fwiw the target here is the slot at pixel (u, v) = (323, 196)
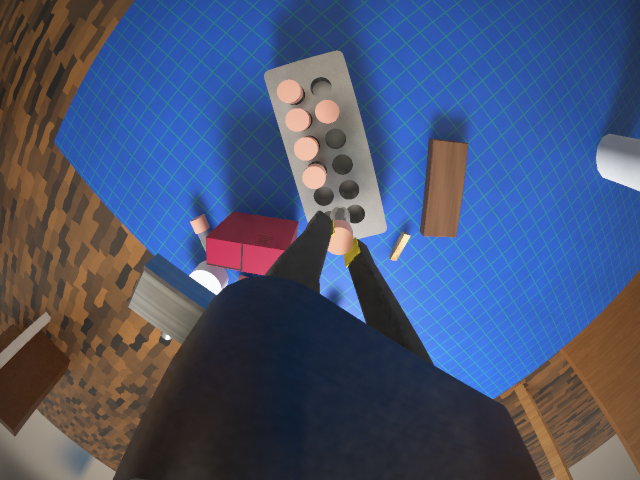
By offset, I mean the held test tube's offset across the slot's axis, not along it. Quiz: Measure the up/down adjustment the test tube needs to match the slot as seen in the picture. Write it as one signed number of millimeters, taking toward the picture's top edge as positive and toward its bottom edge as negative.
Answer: +5.0 mm
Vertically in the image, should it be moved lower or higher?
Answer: Higher
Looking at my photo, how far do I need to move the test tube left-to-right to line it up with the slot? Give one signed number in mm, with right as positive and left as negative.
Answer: -11.7 mm
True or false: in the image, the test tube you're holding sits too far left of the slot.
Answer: False
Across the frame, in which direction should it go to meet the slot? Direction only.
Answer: left
